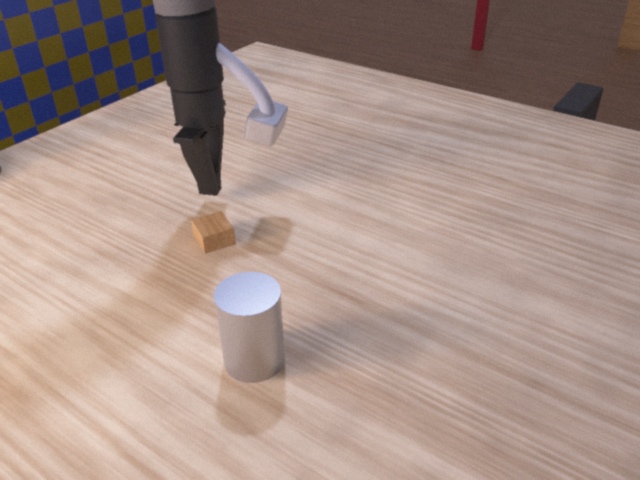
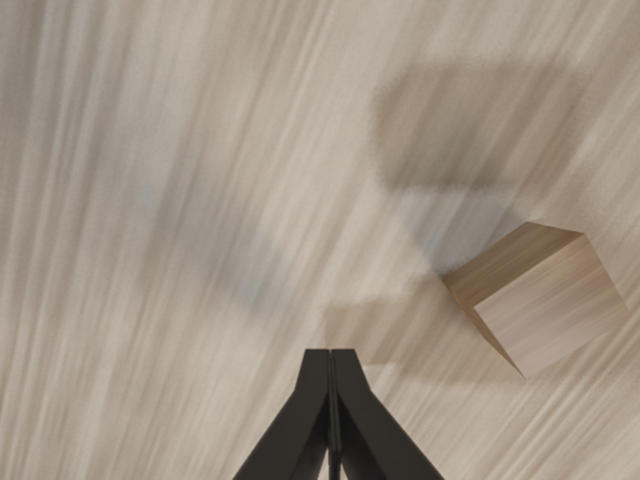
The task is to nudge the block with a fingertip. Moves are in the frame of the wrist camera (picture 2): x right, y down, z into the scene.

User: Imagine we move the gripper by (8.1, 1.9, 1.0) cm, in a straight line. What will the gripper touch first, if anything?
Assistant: Nothing

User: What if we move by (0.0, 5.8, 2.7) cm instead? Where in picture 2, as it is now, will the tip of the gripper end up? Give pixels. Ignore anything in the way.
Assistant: (327, 475)
